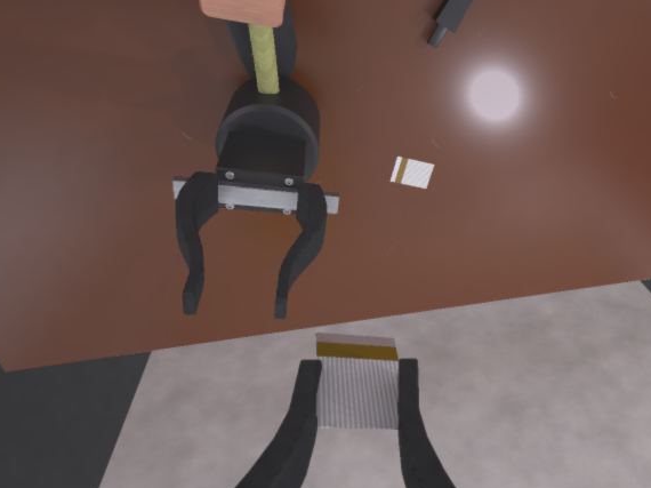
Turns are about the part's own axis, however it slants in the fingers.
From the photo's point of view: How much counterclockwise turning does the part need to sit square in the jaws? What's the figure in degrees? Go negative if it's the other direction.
+14

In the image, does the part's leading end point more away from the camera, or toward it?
Away

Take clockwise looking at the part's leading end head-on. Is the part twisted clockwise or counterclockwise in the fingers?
Counterclockwise
